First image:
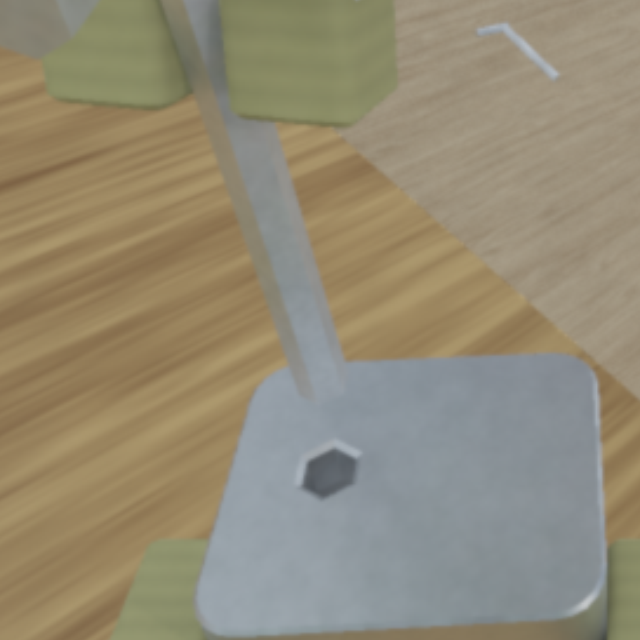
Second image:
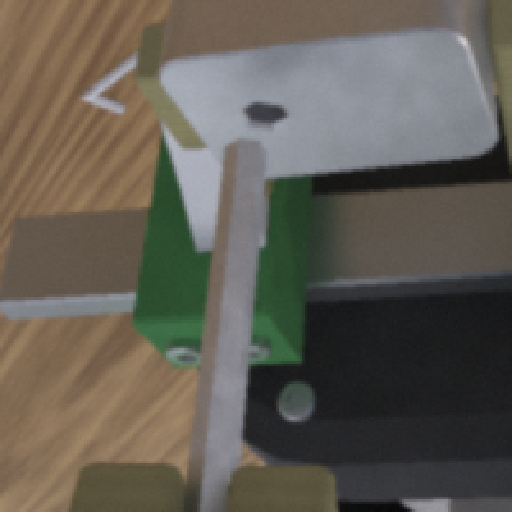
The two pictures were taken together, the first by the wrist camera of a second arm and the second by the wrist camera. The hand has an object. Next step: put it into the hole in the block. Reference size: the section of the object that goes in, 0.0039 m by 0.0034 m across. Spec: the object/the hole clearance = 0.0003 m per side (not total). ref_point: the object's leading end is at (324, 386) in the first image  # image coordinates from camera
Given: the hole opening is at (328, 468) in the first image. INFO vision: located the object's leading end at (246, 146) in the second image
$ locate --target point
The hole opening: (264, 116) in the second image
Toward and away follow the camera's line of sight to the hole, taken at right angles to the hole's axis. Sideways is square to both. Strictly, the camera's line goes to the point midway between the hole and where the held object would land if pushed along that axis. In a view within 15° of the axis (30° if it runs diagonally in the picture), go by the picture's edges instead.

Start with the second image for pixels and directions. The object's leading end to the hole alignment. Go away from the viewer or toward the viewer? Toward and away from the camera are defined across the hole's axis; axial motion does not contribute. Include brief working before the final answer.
The second image: tip at (246, 146), hole at (264, 116)
The first image: tip at (324, 386), hole at (328, 468)
Let g be the gap along the axis, d the offset away from the second image's camera, and s the offset to the right in the second image
s ≈ -1.4 mm
In the second image it looks 2.8 mm out along the axis: 0.86 g + 0.5 d = 2.8
In the first image it looks 5.9 mm out along the axis: 0.6 g - 0.57 d - 0.56 s = 5.9
Solving: g = 5.3 mm, d = -3.4 mm
Answer: away
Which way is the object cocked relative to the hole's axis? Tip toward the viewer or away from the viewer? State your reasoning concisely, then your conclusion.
If it were straight, the object would be seen about 61° from end-on
It's seen about 64° from end-on
Its back end leans 64 - 61 = 3° away from the viewer, so its tip points toward the viewer
Answer: toward
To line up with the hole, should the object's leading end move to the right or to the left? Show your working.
Tip at (246, 146), hole at (264, 116)
Gap along the axis ≈ 5.3 mm
Pushed straight in, it lands at (251, 96)
Its miss has a component of 15.2 px to the left
Scale that way ≈ 10.65 px/mm
Offset = 15.2 / 10.65 = 1.4 mm
Answer: right
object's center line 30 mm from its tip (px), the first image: (223, 70)
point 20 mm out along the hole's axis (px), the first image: (275, 287)
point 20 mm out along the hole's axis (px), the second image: (245, 322)
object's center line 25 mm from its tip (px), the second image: (216, 441)
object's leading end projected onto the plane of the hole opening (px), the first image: (336, 428)
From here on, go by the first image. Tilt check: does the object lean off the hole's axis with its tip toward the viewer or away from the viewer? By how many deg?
away, 1 degree
